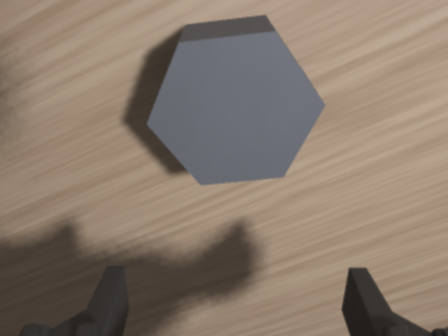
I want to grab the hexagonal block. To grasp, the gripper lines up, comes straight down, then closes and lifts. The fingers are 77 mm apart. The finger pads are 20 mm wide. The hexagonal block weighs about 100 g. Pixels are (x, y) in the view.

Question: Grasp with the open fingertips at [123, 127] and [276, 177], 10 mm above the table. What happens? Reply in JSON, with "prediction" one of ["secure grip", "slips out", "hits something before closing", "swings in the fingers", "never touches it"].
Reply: {"prediction": "slips out"}
